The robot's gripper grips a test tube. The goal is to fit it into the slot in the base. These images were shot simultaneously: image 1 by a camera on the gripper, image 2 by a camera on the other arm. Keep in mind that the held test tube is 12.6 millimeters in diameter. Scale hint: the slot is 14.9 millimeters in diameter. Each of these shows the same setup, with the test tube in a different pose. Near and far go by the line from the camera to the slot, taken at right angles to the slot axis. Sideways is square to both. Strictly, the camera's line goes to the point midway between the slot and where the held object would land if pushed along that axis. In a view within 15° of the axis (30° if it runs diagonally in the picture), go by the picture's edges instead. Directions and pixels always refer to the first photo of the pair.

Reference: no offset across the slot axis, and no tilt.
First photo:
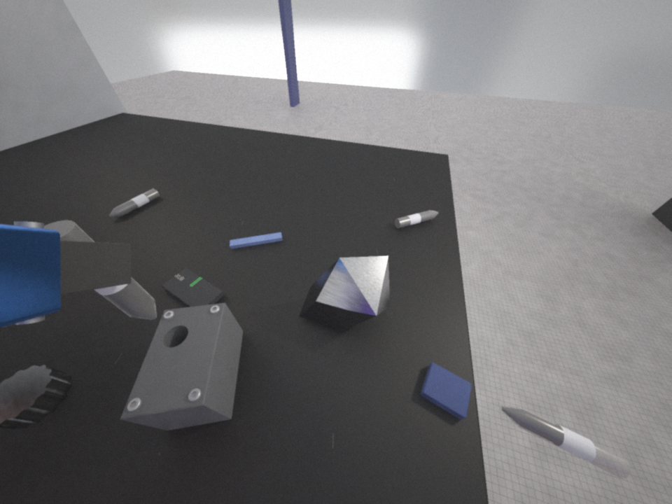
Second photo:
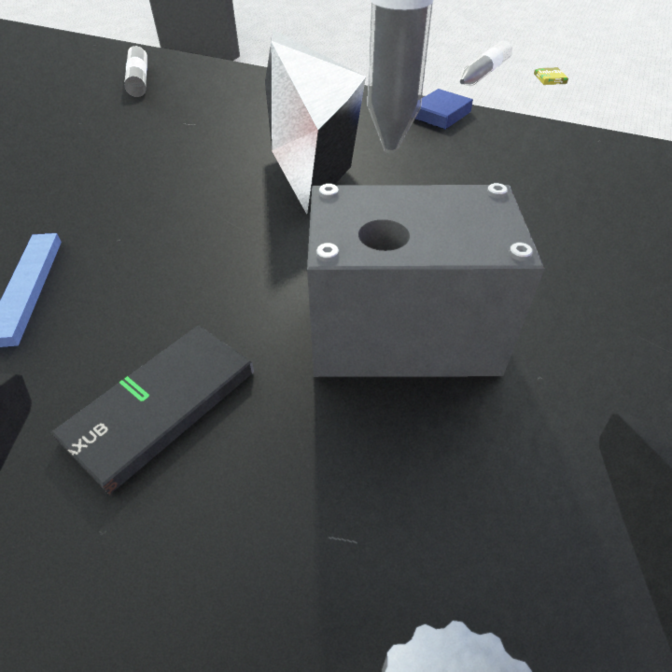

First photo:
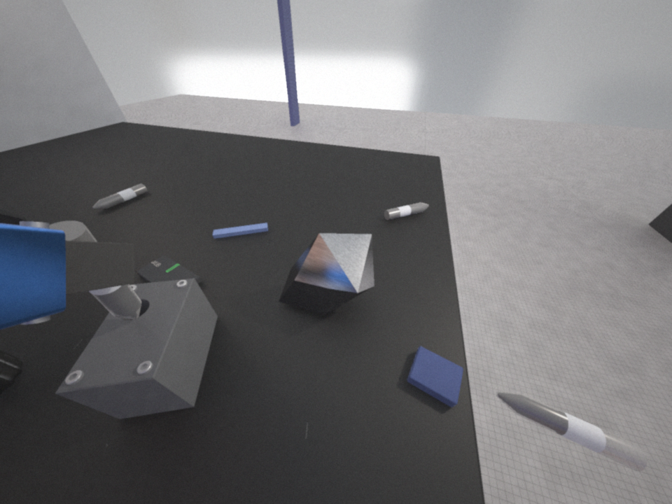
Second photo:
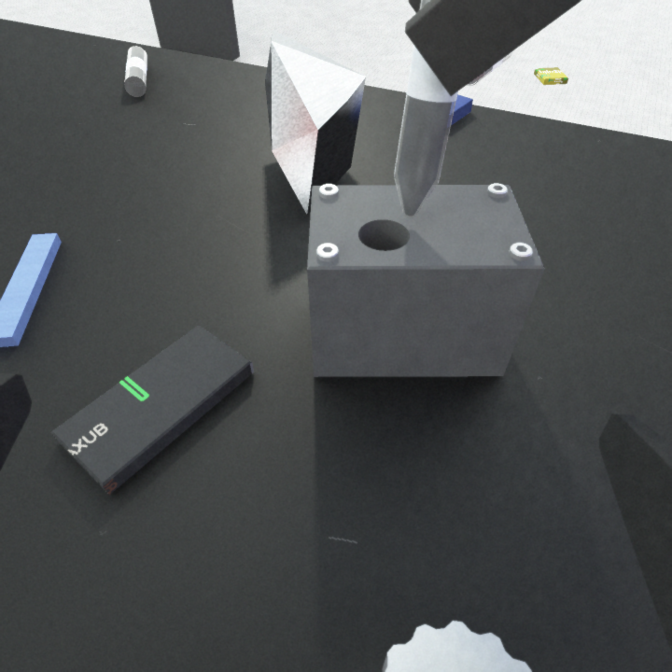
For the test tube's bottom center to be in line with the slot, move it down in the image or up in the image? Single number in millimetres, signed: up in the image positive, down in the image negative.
2.3

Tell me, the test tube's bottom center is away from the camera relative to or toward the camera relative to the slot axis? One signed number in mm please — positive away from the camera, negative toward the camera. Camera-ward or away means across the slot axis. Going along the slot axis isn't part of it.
-8.6
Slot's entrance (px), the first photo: x=135, y=309
